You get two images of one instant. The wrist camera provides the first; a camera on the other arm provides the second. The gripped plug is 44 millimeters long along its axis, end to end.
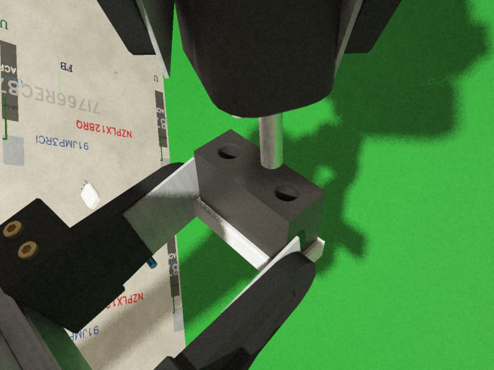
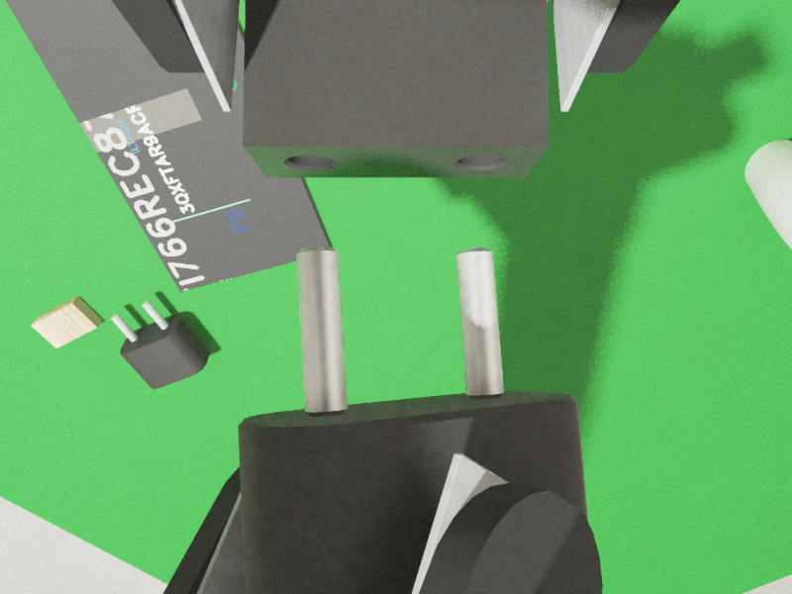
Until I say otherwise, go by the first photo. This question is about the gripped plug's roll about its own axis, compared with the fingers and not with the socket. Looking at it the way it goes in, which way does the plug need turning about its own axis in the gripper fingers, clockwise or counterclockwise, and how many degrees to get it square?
19.8° clockwise

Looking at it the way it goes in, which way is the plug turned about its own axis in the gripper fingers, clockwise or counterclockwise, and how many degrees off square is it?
19.8° counterclockwise

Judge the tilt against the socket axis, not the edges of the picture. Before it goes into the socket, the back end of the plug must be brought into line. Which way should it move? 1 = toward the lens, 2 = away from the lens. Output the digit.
1

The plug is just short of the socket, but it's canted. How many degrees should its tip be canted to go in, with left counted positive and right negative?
+2.9°

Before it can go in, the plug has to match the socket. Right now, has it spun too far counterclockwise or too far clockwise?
clockwise

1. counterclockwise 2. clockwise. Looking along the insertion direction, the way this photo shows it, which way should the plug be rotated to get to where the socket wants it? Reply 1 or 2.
1

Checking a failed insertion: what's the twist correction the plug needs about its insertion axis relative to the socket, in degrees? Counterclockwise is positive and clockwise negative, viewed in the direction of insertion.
24.4°
